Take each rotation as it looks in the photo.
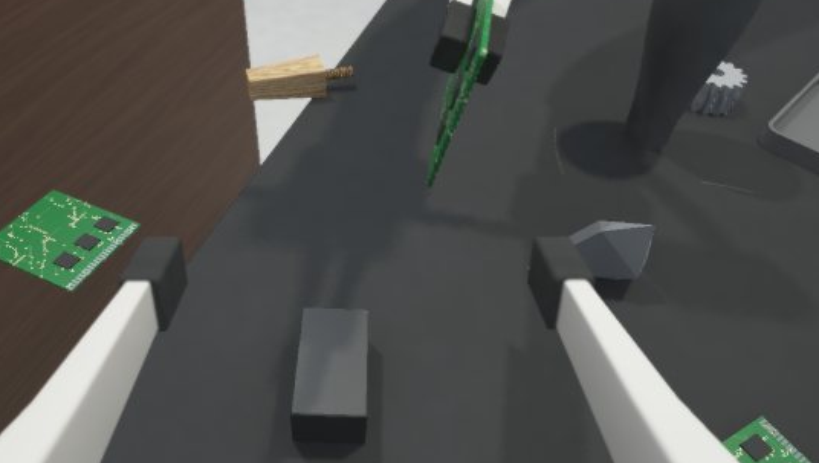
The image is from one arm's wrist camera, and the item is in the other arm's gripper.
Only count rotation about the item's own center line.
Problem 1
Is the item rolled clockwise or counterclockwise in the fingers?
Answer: counterclockwise
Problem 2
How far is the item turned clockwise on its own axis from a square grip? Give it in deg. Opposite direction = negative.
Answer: -2
